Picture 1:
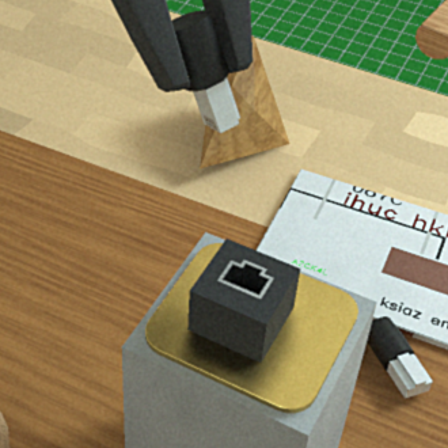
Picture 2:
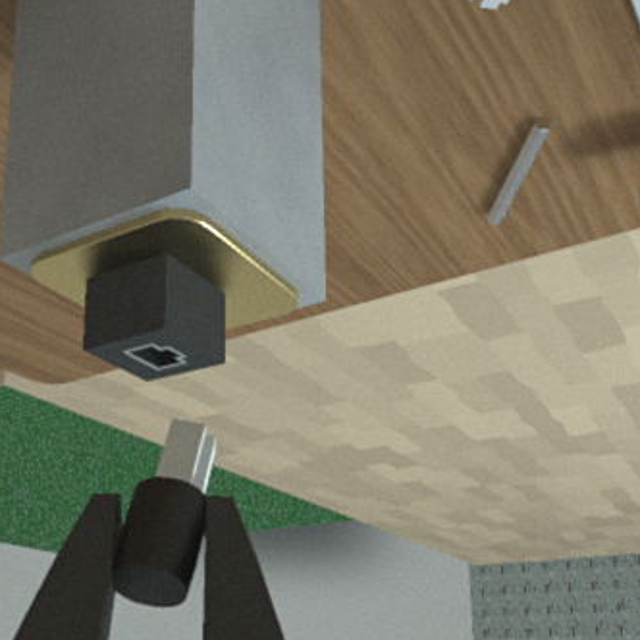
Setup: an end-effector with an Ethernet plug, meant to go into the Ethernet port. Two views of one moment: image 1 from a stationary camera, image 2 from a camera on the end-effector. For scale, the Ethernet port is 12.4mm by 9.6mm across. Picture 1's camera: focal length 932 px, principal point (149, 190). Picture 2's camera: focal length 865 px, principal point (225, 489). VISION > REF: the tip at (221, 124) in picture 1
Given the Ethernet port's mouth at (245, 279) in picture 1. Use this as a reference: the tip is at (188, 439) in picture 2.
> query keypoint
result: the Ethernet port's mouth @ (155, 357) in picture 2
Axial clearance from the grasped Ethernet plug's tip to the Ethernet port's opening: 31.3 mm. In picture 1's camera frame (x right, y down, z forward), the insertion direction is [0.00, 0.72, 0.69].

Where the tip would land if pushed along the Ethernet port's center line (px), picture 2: (190, 294)
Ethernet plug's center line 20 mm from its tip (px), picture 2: (166, 520)
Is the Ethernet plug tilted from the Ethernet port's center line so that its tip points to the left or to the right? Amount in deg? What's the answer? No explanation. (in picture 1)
22° right
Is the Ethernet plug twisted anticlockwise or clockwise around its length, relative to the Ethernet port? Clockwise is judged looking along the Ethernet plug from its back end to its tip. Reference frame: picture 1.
Clockwise
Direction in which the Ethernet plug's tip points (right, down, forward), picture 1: [0.34, 0.84, 0.42]
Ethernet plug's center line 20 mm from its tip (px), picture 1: (201, 65)
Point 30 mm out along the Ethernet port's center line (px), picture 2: (152, 475)
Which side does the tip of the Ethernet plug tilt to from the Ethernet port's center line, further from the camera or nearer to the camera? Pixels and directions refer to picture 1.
Nearer
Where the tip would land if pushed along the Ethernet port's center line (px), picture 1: (216, 197)
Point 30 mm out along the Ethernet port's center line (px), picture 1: (253, 209)
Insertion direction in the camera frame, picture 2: [0.01, -0.97, 0.23]
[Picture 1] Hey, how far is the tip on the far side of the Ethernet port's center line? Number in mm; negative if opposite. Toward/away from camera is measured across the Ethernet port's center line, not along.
34.2
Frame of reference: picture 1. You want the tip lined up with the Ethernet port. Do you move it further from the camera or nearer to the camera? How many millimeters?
34.2 mm nearer
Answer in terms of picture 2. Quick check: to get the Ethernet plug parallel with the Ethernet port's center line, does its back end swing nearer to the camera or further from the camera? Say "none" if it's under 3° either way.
Further
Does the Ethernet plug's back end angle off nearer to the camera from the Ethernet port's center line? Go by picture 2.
Yes
